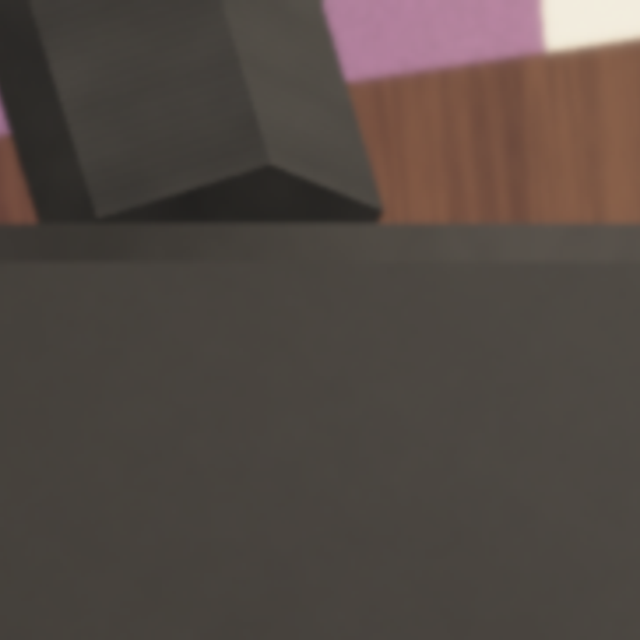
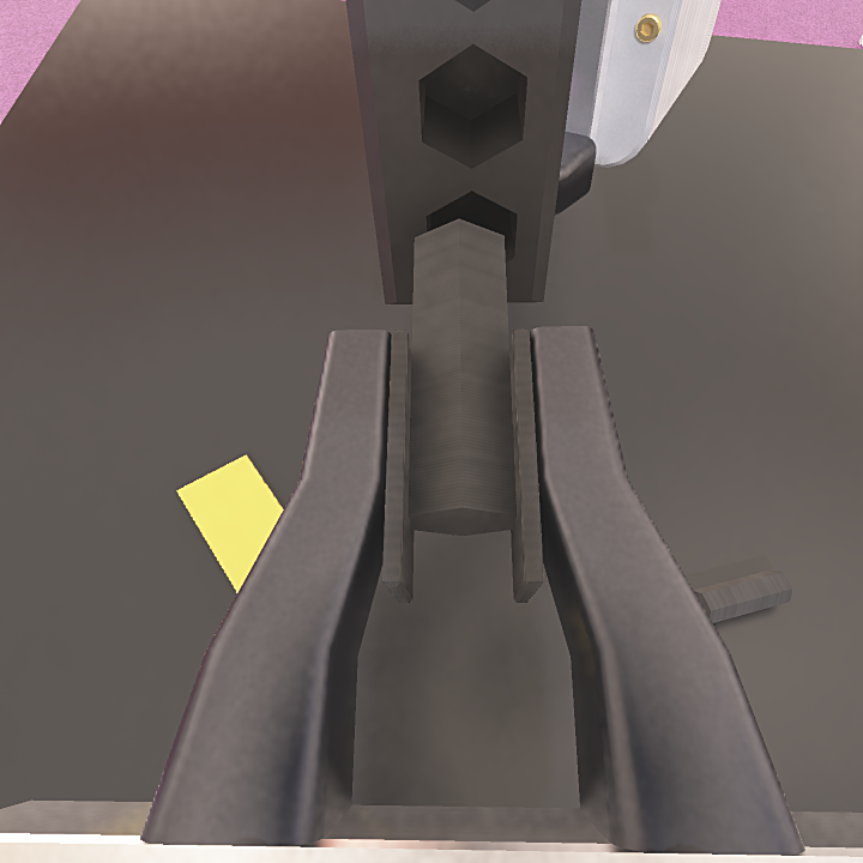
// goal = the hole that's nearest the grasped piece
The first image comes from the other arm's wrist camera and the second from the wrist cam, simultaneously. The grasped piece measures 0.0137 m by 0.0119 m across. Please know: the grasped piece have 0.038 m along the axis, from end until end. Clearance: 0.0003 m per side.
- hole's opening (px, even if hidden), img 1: (216, 333)
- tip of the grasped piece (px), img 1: (224, 261)
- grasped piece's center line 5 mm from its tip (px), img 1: (186, 136)
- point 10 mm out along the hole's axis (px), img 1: (209, 68)
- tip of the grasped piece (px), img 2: (459, 253)
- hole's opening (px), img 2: (471, 238)
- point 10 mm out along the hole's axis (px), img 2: (472, 283)
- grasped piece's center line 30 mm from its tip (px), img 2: (461, 459)
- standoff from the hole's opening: 3 mm
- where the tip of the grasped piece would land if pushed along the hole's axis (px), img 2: (459, 238)
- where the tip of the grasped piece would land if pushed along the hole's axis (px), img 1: (226, 350)
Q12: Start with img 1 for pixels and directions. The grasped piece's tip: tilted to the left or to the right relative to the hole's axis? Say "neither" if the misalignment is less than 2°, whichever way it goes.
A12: right
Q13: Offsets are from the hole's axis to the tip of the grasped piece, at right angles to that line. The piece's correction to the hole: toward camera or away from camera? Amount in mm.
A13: Toward camera, 2 mm.
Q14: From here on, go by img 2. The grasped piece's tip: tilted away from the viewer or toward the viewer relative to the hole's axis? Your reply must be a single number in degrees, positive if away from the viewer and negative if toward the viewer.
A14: -16
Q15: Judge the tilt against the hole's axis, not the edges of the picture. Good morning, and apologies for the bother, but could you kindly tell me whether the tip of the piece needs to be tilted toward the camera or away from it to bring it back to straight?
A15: Away
